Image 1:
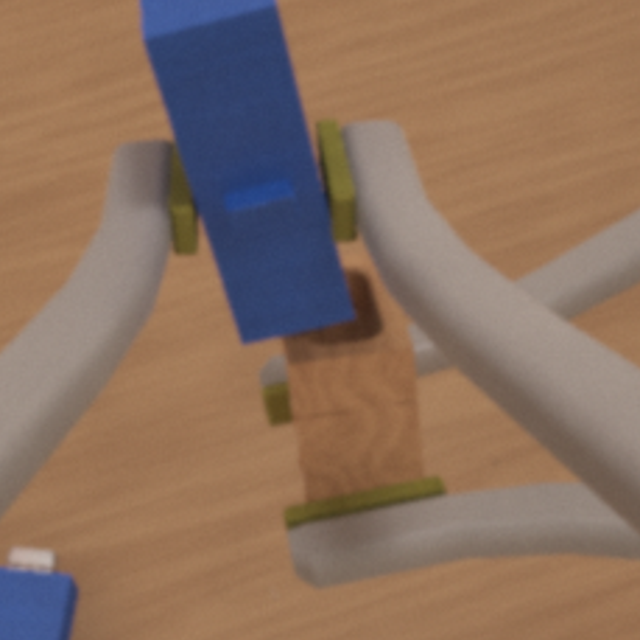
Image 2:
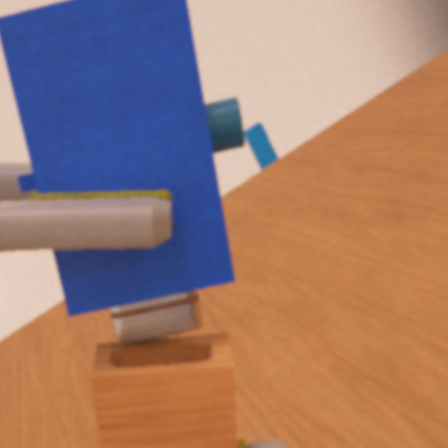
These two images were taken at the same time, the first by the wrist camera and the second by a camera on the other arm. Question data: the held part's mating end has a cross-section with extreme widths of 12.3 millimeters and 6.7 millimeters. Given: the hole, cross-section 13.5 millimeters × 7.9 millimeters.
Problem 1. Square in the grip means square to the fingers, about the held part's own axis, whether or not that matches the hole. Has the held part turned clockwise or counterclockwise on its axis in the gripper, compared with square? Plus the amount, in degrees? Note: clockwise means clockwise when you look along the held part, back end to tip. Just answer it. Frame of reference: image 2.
counterclockwise, 4°
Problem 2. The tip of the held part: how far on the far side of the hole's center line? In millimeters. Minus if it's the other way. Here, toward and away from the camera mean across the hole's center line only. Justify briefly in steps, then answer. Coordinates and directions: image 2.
Image 2: tip at (160, 332), hole at (161, 353)
Image 1: tip at (295, 299), hole at (338, 304)
Let g be the gap along the axis, d the offset away from image 2's camera, and s the offset to the right in image 2
s ≈ 0.1 mm
In image 2 it looks 2.9 mm out along the axis: 0.94 g + 0.34 d = 2.9
In image 1 it looks -4.6 mm across the axis (right is positive): -0.99 d - 0.1 s = -4.6
Solving: g = 1.4 mm, d = 4.6 mm
Answer: 4.6
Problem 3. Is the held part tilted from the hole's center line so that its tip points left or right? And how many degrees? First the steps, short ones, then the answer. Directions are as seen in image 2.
Tip at (160, 332)
30 mm back along its center line: (113, 105)
If it were straight, that would be at (140, 101)
The difference has a component of 27.7 px left
At about 7.92 px/mm, that's 27.7 / 7.92 = 3.5 mm
Its back end leans asin(3.5 / 30) = 7° that way, so its tip points right
Answer: right, 7°
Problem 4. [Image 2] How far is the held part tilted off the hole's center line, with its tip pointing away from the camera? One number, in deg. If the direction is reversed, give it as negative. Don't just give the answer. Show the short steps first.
If it were straight, the held part would be seen about 71° from end-on
It's seen about 78° from end-on
Its back end leans 78 - 71 = 7° away from the camera, so its tip points toward the camera
Answer: -7
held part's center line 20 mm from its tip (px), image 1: (254, 154)
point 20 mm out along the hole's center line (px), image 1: (320, 143)
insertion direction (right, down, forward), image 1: [0.14, 0.87, 0.47]
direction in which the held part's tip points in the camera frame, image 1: [0.24, 0.79, 0.57]
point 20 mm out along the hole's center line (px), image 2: (148, 203)
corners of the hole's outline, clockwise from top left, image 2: (114, 348), (209, 340), (212, 360), (111, 368)
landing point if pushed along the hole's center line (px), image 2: (161, 342)
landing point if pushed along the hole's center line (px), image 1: (296, 310)
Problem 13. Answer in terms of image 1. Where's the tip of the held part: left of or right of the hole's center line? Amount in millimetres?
left, 4.6 mm
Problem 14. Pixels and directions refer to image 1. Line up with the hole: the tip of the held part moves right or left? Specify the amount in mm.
right, 4.6 mm
